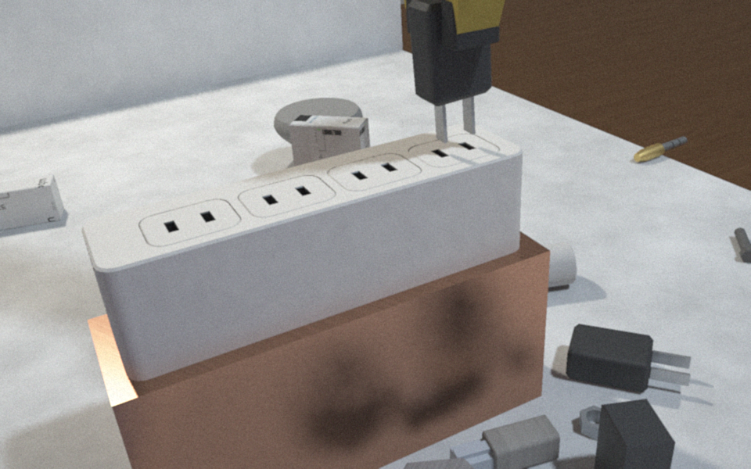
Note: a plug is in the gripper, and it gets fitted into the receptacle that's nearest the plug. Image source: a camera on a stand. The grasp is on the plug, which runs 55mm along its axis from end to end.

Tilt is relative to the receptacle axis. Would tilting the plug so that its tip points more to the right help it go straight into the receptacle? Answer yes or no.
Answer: no
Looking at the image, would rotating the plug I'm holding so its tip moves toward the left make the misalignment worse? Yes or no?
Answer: No
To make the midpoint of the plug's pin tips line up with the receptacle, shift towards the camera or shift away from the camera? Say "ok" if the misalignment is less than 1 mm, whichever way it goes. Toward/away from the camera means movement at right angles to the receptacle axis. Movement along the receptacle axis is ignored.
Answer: ok
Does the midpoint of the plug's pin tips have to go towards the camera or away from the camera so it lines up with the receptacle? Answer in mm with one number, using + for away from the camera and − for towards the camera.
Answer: +0.2
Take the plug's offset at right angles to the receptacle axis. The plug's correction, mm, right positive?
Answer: -1.0 mm
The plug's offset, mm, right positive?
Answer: 1.0 mm
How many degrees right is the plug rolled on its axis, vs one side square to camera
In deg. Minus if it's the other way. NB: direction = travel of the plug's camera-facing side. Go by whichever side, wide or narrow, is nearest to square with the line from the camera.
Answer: +30.5
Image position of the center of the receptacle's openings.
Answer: (453,149)
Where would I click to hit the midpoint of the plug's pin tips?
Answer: (456,136)
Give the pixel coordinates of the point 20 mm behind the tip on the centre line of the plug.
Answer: (453,88)
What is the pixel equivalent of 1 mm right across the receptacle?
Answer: 2.5
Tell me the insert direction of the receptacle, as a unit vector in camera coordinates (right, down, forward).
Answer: [0.07, 0.87, 0.49]
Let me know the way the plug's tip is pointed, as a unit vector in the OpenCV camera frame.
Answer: [0.11, 0.86, 0.50]
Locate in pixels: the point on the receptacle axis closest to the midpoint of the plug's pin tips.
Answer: (453,136)
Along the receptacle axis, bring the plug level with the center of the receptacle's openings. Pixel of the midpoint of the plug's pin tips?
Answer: (456,149)
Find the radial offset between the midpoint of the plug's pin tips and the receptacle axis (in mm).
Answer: 1.0
